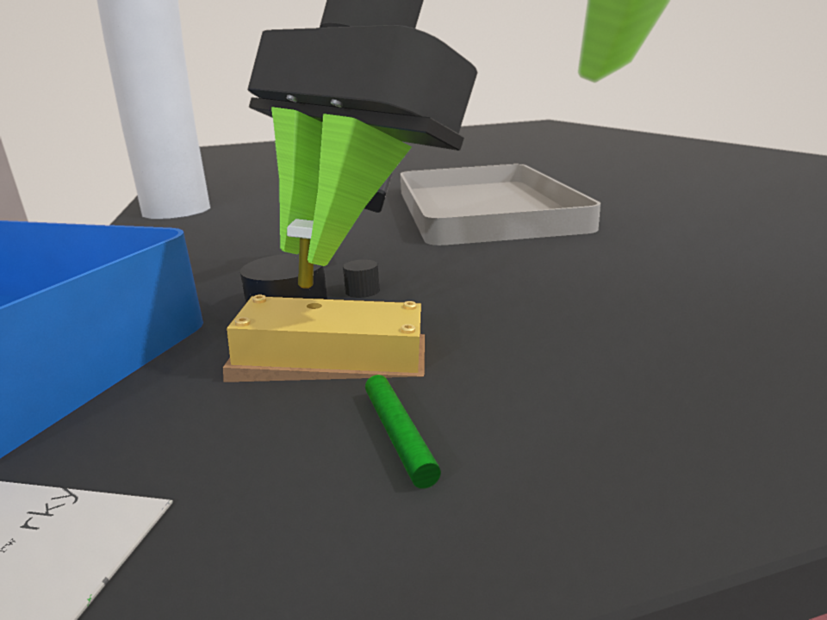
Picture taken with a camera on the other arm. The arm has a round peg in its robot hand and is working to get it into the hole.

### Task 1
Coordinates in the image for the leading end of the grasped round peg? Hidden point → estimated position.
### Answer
[305, 286]
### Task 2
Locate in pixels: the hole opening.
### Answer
[314, 305]
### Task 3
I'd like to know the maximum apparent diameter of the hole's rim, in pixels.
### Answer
16 px
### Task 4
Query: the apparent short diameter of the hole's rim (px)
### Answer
6 px
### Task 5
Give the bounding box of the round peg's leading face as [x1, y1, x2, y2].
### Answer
[300, 284, 310, 288]
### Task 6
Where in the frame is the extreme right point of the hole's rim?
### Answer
[322, 305]
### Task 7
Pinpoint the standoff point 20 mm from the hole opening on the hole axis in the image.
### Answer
[312, 268]
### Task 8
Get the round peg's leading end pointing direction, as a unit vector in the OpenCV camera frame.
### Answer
[-0.11, 0.93, 0.36]
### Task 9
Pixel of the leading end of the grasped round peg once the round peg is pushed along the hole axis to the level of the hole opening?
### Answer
[306, 305]
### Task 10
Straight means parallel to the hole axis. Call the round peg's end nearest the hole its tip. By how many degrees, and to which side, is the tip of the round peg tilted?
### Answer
5° to the left
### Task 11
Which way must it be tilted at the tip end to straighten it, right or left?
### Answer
right
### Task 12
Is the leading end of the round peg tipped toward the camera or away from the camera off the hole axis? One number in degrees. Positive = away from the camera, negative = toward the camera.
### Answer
-1
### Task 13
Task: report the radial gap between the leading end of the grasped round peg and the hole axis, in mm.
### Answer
4.0 mm
